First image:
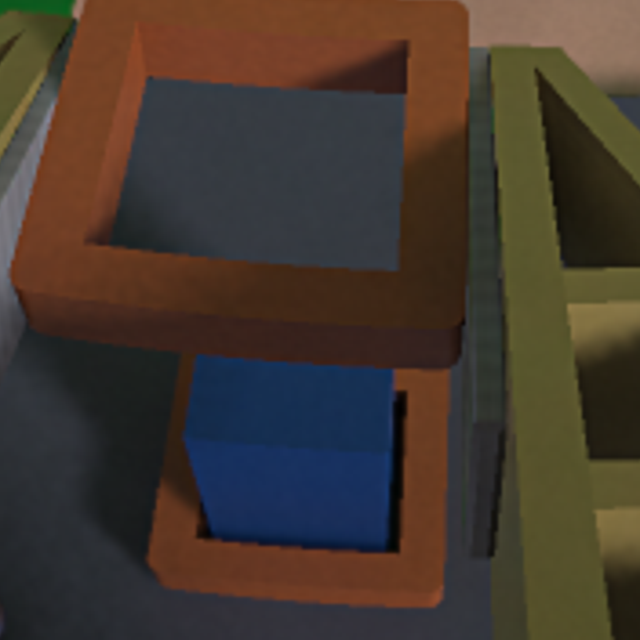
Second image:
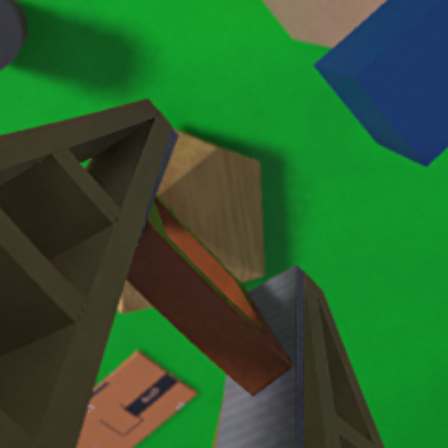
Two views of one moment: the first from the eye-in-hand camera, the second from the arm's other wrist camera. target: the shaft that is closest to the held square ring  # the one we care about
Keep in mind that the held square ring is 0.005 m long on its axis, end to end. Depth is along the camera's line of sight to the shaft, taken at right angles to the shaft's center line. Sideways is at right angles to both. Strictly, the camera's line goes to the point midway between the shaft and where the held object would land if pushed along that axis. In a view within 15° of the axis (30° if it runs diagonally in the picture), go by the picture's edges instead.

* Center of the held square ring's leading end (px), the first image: (261, 191)
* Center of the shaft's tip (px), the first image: (293, 364)
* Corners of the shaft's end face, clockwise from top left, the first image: (208, 278), (396, 291), (388, 453), (183, 437)
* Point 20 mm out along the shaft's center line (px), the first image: (278, 212)
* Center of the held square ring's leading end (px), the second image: (204, 260)
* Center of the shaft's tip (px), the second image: (366, 114)
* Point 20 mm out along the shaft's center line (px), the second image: (220, 238)
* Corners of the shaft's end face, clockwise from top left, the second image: (313, 64), (354, 77), (426, 167), (377, 143)
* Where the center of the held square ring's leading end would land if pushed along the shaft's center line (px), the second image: (372, 119)
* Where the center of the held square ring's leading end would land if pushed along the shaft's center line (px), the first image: (281, 369)
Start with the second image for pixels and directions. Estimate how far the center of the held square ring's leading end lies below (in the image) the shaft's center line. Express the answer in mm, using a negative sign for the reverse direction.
0.8
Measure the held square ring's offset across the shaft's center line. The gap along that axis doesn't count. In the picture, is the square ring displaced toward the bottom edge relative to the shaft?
Yes
